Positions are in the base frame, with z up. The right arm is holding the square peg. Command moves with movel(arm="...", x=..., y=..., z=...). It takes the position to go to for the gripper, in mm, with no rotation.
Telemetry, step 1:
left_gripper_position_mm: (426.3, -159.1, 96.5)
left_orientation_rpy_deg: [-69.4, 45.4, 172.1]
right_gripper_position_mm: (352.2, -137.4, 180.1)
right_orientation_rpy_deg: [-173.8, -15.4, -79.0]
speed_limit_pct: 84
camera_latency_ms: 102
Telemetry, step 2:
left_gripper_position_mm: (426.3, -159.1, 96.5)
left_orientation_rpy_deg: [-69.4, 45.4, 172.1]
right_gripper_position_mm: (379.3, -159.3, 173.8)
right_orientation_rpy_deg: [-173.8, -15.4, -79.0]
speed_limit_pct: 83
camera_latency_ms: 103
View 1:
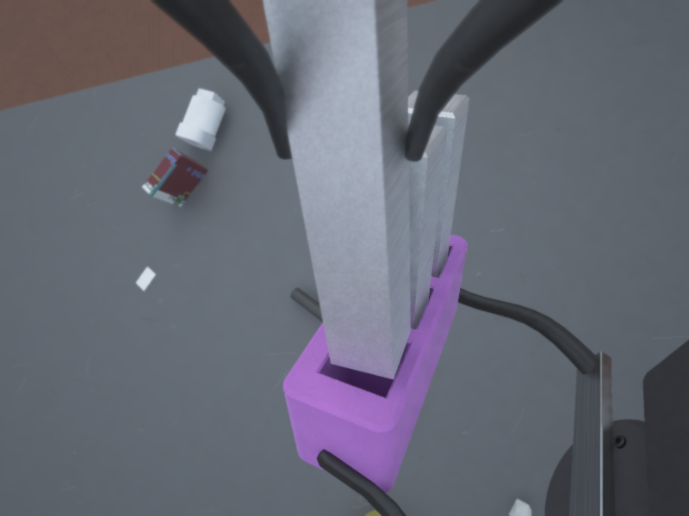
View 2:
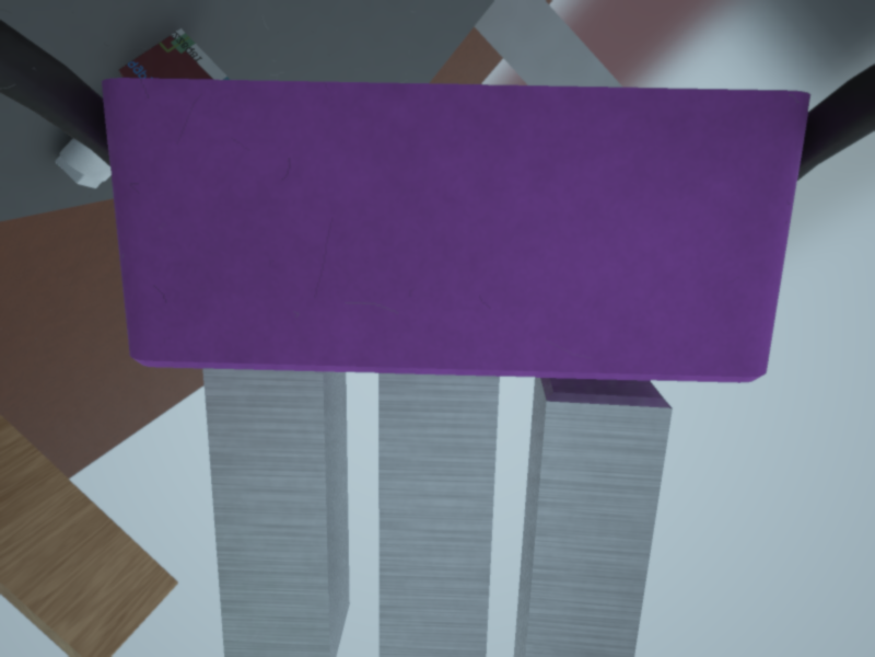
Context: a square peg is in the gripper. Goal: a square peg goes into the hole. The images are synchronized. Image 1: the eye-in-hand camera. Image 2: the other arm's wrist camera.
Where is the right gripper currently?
(379.3, -159.3, 173.8)
